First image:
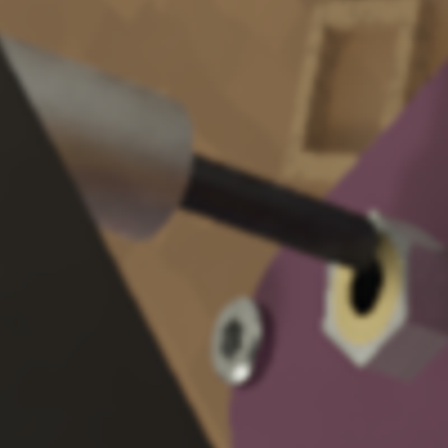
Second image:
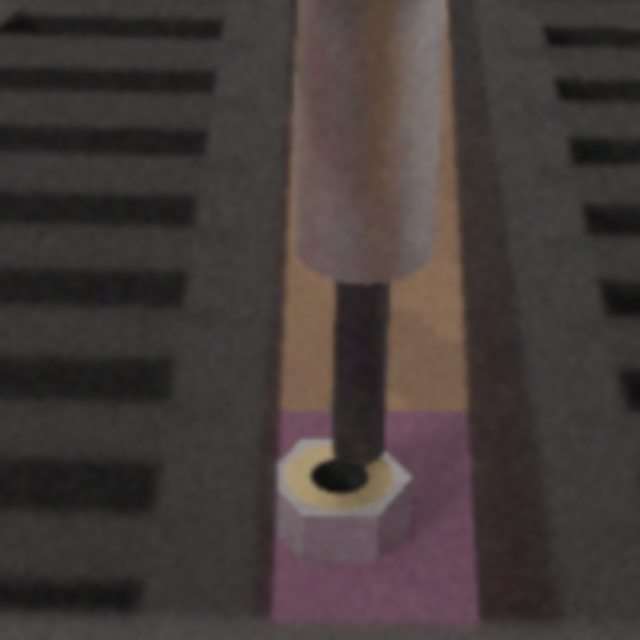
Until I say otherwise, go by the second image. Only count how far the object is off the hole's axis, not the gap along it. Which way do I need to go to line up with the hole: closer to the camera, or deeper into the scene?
Closer to the camera.
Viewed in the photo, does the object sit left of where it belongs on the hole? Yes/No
No
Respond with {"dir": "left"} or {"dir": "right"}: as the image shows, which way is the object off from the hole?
{"dir": "right"}
